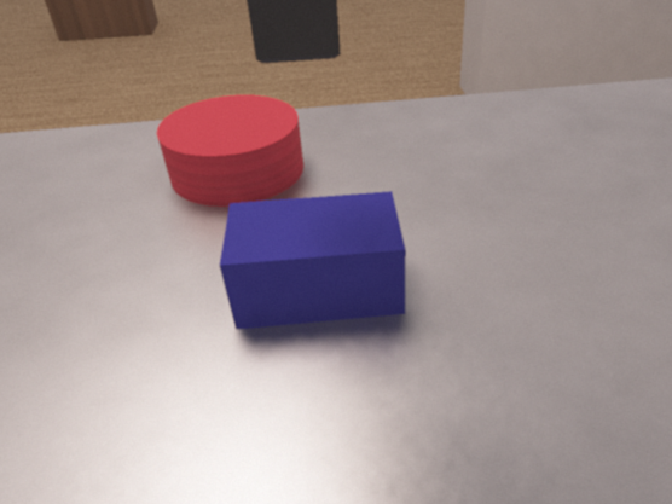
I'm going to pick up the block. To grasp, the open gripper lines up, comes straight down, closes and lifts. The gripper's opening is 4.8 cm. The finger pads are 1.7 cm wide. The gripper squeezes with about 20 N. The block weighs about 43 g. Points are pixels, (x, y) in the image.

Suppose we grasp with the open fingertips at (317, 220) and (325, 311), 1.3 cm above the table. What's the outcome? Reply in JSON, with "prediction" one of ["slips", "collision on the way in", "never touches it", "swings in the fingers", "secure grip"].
{"prediction": "secure grip"}
